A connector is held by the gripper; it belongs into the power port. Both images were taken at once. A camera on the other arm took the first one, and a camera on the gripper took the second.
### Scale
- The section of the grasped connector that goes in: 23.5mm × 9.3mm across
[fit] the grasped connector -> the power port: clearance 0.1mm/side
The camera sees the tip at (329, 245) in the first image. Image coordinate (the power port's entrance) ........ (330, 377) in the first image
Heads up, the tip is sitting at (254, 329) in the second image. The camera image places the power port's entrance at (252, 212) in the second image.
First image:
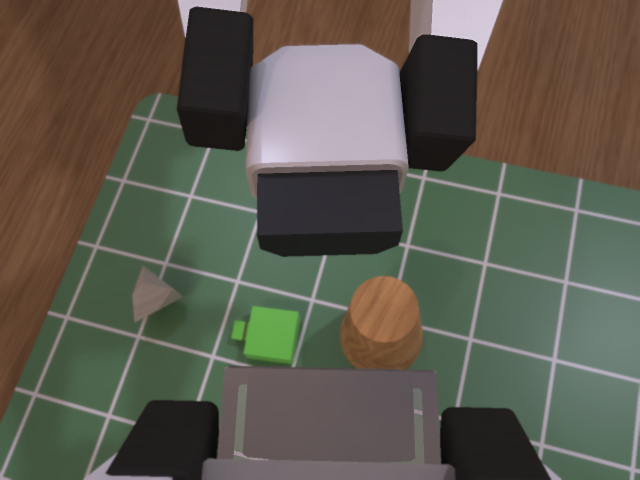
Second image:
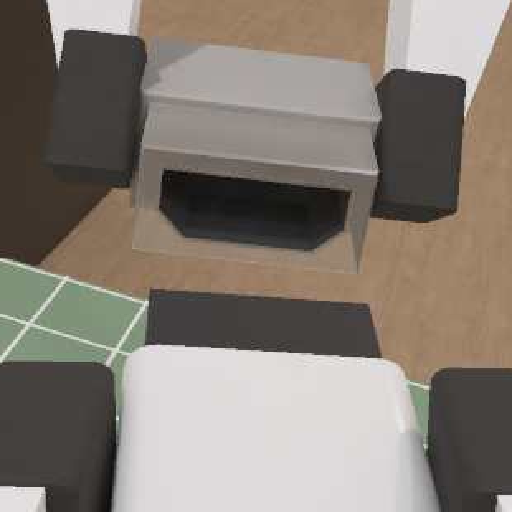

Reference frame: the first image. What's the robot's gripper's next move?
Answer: Swing the connector's rear end 3° to the right, pivoting on its tip. Move the connector 1 mm nearer to the camera. Then guide it straight in.
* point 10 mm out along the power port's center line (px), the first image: (331, 313)
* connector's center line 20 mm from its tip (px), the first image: (325, 142)
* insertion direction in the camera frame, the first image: [-0.02, 0.92, -0.39]
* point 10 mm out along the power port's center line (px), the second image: (252, 256)
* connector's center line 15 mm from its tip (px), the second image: (263, 427)
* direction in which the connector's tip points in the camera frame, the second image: [-0.06, -0.44, 0.89]
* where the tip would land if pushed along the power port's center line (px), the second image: (255, 222)
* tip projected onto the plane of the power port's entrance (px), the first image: (326, 379)
